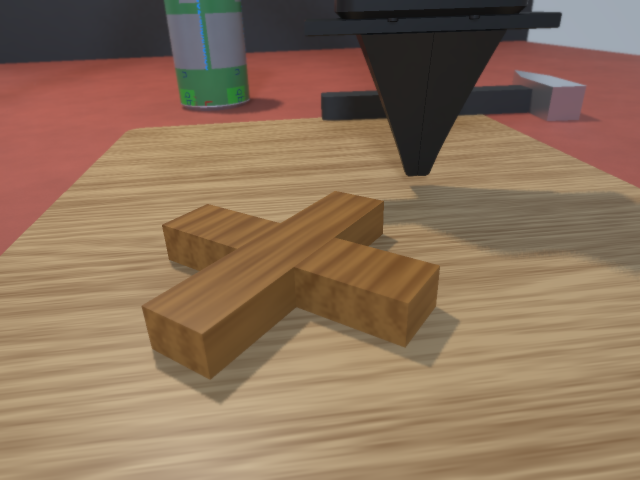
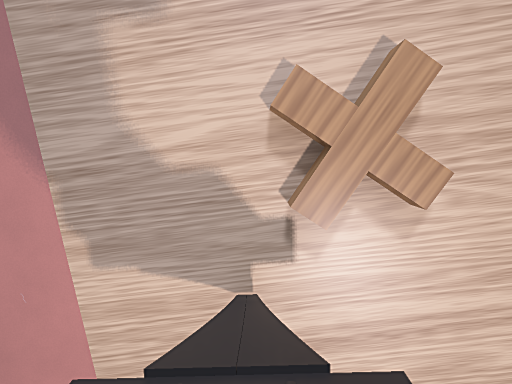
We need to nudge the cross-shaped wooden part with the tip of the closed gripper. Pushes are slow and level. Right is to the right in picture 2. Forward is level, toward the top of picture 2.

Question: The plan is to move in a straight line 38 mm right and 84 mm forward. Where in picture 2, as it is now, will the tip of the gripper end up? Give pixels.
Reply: [316, 150]

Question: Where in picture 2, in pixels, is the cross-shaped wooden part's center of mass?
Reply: [358, 140]

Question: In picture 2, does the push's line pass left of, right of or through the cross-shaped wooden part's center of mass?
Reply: Left of it

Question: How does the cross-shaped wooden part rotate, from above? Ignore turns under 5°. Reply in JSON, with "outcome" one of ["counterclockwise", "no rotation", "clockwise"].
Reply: {"outcome": "clockwise"}

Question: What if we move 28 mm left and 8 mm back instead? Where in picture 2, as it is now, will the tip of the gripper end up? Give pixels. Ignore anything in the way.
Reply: [199, 310]

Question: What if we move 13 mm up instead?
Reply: [246, 310]

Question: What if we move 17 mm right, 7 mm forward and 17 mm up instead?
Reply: [279, 301]
